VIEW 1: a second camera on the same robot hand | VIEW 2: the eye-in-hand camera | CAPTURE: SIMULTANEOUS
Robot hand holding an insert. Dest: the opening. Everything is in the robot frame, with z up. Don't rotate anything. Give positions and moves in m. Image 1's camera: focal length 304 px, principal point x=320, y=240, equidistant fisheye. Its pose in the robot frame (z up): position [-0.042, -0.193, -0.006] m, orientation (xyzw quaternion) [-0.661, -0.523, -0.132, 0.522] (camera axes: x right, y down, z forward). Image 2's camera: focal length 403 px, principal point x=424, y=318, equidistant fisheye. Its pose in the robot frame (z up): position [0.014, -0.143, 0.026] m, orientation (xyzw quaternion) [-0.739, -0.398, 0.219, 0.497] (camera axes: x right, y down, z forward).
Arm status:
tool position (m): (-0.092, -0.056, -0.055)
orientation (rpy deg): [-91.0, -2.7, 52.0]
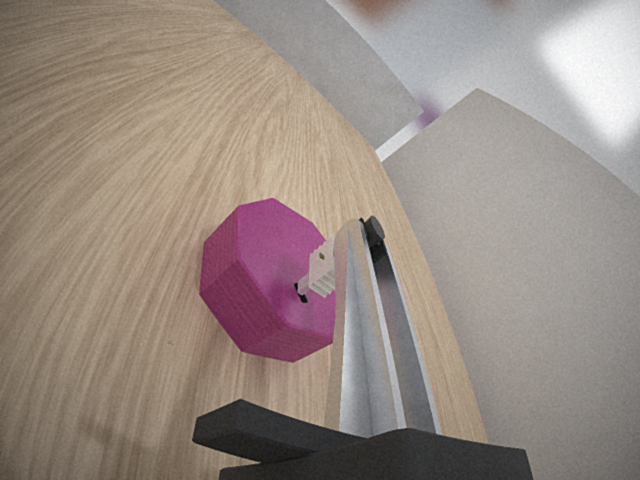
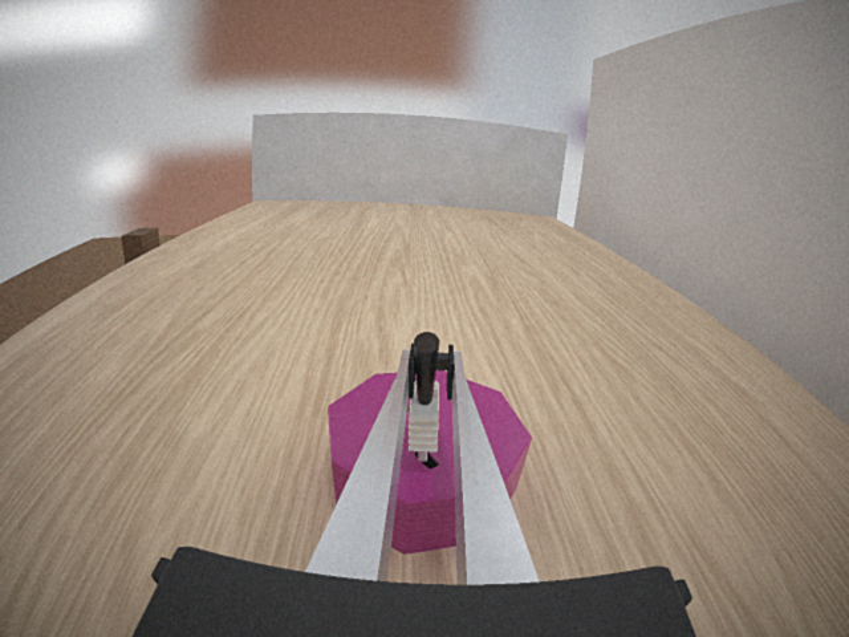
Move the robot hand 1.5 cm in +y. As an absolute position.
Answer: (-0.092, -0.041, -0.055)

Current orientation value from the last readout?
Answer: [-91.0, -2.7, 52.0]

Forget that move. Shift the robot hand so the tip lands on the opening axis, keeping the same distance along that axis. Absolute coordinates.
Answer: (-0.089, -0.056, -0.055)
